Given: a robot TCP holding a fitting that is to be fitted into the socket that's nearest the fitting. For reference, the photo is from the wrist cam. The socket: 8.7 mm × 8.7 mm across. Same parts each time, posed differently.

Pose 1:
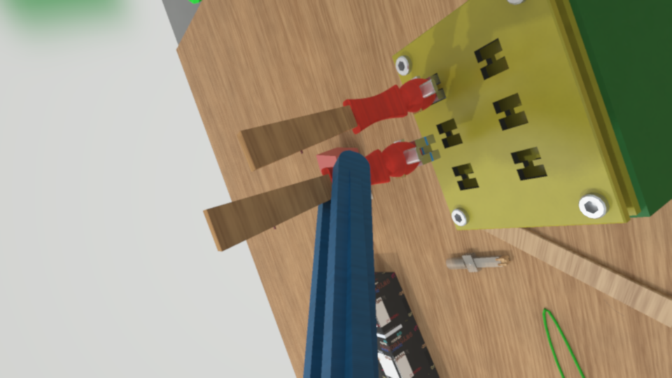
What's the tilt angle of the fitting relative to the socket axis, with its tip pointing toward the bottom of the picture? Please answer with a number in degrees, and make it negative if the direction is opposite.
2
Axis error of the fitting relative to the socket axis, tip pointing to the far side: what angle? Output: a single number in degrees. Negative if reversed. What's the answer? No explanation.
3
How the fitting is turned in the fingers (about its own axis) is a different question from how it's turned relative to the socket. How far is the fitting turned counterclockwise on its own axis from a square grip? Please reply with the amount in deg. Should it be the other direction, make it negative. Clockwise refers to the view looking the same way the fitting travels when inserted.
-30
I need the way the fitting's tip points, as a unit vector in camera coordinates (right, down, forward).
[0.81, -0.32, 0.50]

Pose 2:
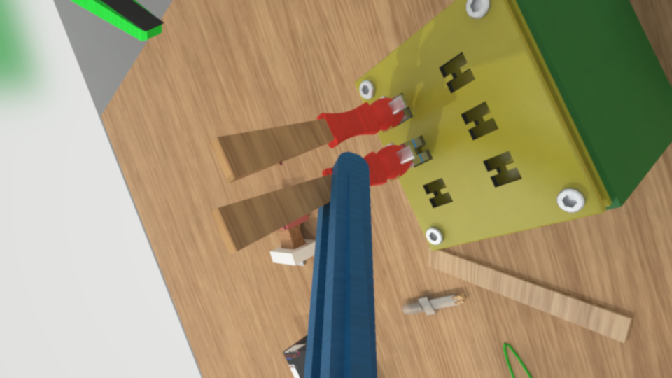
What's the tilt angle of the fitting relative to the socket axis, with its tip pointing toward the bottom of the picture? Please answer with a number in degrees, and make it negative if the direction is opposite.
0
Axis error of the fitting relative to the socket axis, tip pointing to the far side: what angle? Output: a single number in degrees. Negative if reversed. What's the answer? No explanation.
0
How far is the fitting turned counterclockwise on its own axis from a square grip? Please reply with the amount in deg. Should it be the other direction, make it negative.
-23
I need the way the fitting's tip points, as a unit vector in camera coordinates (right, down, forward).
[0.71, -0.30, 0.64]

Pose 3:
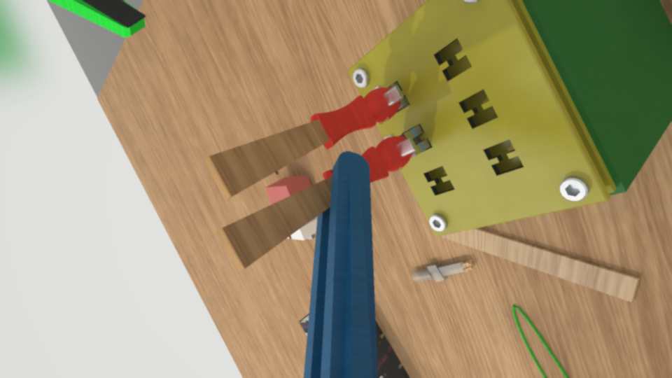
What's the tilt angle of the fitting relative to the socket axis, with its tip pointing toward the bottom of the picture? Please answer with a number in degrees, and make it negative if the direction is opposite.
0
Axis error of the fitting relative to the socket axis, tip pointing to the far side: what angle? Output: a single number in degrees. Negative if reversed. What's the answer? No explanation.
0
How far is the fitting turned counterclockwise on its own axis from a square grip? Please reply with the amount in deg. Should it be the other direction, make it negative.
-24
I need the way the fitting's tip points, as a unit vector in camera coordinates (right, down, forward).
[0.69, -0.41, 0.59]
